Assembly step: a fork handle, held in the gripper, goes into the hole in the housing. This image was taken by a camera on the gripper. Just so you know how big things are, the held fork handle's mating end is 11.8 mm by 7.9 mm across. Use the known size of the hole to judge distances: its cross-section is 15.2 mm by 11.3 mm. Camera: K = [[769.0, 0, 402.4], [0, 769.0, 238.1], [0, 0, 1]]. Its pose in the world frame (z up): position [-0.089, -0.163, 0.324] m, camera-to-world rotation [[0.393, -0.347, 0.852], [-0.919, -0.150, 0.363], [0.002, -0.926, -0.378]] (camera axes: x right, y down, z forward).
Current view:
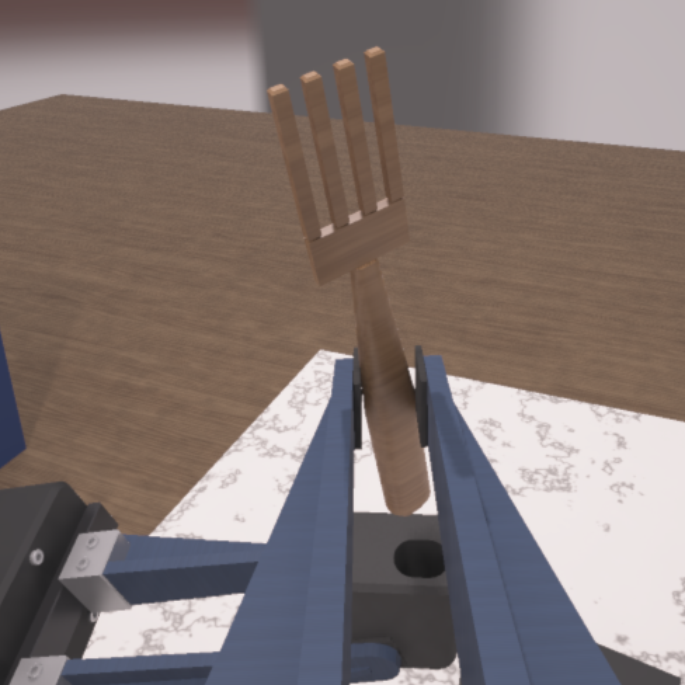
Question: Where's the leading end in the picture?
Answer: (409, 504)
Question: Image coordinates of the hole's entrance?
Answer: (421, 558)
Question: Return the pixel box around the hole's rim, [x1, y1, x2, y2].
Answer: [393, 539, 448, 578]
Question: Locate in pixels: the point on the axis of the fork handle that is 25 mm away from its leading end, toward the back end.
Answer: (398, 446)
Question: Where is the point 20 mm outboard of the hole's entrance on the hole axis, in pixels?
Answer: (423, 513)
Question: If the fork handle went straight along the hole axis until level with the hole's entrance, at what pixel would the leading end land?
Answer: (407, 571)
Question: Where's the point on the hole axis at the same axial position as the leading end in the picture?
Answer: (424, 492)
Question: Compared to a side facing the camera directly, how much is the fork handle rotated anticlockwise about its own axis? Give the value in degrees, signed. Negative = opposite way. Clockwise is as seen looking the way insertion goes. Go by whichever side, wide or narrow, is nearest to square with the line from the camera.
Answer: 23
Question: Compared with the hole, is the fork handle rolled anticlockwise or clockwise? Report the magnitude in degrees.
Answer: 34 degrees anticlockwise
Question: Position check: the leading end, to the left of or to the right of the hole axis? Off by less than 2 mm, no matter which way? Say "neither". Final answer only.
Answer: left
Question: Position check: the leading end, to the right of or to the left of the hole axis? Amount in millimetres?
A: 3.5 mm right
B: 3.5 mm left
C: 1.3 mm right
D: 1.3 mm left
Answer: B
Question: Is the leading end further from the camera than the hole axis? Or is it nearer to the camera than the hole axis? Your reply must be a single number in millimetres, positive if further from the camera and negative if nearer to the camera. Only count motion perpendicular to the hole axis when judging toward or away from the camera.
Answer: -3.9
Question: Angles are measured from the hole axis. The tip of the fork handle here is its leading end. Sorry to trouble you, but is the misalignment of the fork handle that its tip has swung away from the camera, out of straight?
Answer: Yes
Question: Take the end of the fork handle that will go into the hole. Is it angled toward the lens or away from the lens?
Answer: Away from the lens
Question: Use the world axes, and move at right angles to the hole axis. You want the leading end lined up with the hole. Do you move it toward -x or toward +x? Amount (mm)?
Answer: 4.8 mm +x
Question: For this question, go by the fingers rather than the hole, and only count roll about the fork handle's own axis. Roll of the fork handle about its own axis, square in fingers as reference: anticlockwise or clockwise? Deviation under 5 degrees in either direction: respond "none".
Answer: anticlockwise
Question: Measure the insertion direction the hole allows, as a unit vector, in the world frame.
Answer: [0.21, 0.10, -0.97]
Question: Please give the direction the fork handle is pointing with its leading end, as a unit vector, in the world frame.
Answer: [0.34, 0.03, -0.94]
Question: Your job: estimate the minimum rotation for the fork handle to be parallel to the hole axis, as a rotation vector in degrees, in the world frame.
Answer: [4, 8, 2]
